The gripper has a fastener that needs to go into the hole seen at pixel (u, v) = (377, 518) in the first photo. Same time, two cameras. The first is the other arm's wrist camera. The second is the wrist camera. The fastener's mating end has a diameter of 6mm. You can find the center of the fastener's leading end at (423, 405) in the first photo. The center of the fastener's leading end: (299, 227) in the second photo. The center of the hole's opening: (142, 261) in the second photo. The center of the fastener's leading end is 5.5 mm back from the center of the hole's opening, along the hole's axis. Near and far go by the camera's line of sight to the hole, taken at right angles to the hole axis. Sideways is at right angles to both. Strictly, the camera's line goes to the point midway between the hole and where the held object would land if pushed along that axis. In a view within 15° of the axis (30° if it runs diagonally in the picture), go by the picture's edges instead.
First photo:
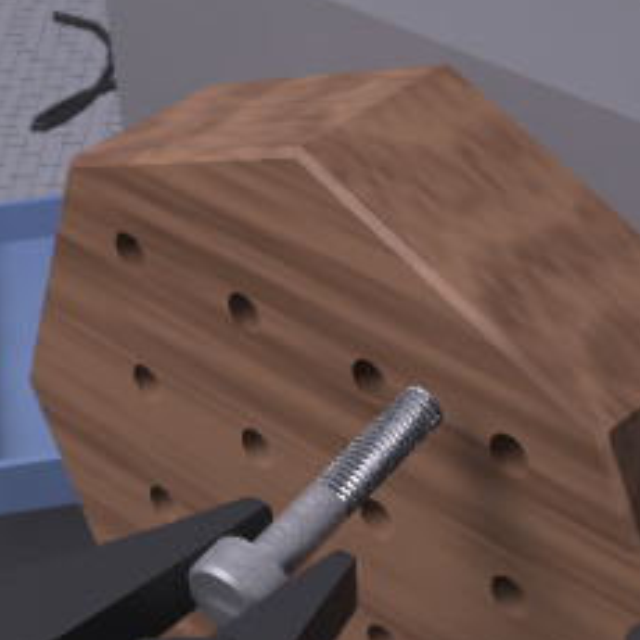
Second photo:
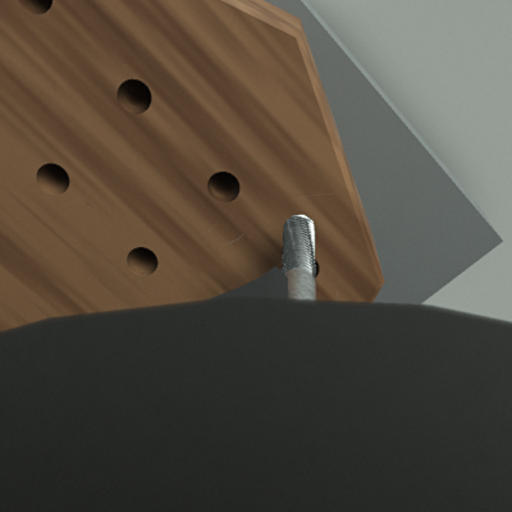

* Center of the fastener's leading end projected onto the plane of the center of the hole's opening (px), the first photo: (453, 383)
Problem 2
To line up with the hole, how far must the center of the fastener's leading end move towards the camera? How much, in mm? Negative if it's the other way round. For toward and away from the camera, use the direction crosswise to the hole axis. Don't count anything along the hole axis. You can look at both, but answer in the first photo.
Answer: -31.7
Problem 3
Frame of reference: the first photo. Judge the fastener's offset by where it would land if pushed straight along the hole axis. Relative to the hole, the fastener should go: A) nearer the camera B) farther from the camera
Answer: B
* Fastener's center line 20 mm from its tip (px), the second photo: (297, 287)
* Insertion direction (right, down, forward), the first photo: [0.70, -0.46, 0.54]
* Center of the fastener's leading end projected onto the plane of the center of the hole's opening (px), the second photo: (299, 218)
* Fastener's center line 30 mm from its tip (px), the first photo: (266, 565)
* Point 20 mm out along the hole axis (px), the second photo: (120, 306)
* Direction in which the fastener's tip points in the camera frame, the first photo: [0.61, -0.59, 0.53]
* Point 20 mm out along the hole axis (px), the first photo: (269, 596)
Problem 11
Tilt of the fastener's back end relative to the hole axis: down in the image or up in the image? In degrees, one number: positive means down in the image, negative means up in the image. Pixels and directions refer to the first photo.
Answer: 9
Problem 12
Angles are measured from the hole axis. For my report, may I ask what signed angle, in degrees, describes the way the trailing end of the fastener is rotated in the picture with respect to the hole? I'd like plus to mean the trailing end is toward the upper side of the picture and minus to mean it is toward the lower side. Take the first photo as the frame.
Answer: -9°
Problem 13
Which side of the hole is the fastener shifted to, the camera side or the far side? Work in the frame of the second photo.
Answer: The camera side, 17.9 mm.
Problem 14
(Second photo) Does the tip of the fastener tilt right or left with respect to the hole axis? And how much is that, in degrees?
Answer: Left, 2°
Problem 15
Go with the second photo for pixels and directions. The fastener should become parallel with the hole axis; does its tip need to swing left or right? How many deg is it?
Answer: Right, 2°
